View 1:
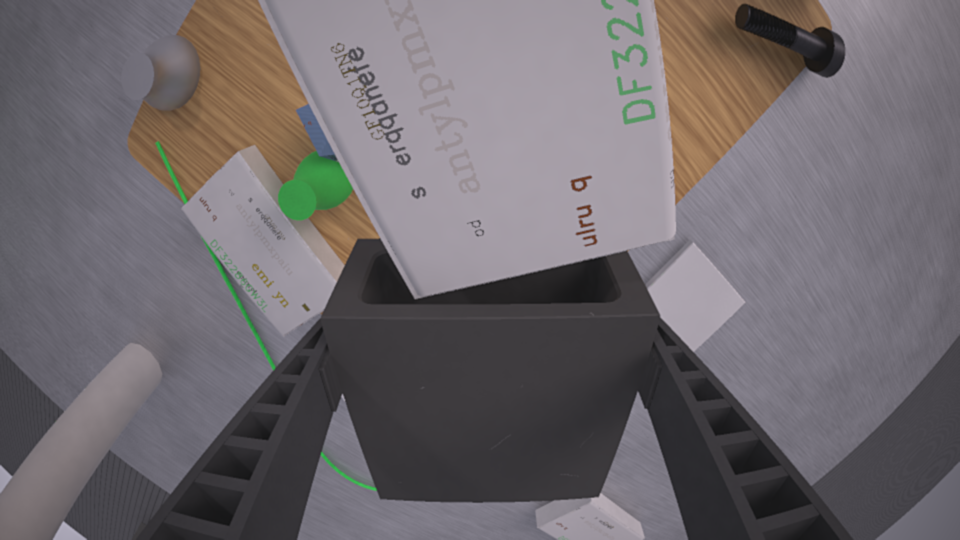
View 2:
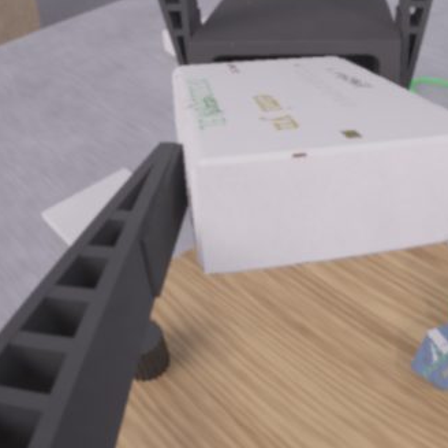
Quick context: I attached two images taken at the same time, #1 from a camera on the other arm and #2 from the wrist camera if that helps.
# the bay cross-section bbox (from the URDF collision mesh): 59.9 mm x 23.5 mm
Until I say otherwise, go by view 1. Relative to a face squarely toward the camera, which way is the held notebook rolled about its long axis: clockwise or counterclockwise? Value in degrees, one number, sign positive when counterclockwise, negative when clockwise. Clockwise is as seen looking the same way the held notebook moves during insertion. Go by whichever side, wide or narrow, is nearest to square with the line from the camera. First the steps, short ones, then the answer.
Across its tip, its midline runs from [421, 268] to [661, 211]
Square to the camera, that would run from [420, 273] to [659, 206]
So it's rolled about 4° clockwise
So: -4

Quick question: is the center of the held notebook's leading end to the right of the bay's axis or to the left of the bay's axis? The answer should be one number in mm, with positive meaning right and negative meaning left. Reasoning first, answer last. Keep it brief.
Tip at [539, 239], bay at [489, 273]
Gap along the axis ≈ 10.3 mm
Pushed straight in, it lands at [537, 277]
Its miss has a component of 48.1 px right
Scale that way ≈ 4.17 px/mm
Offset = 48.1 / 4.17 = 11.5 mm
So: 11.5

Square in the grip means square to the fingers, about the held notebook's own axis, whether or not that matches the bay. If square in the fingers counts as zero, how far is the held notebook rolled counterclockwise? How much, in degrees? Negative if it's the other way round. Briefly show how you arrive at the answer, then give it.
Across its tip, its midline runs from [421, 268] to [661, 211]
Square in the fingers, that would run from [421, 266] to [662, 212]
So it's rolled about 1° counterclockwise
So: 1

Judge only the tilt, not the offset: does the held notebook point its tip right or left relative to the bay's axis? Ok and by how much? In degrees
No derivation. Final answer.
16° right

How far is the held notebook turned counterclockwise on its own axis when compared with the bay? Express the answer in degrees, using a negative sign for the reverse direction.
-1

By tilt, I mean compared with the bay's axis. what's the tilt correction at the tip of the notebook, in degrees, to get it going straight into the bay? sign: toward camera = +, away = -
+11°

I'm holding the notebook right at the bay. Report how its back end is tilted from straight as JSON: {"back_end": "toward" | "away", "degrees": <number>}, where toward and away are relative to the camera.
{"back_end": "toward", "degrees": 11}
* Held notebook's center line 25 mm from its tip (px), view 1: [511, 143]
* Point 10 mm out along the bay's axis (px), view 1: [489, 236]
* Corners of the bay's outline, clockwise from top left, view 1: [377, 250], [599, 248], [622, 300], [357, 302]
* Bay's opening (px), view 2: [295, 87]
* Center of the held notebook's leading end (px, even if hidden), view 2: [259, 92]
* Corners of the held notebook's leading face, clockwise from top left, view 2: [173, 68], [340, 58], [341, 115], [177, 128]
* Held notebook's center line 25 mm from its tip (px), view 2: [273, 109]
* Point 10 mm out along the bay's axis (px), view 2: [293, 98]
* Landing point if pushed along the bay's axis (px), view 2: [263, 82]
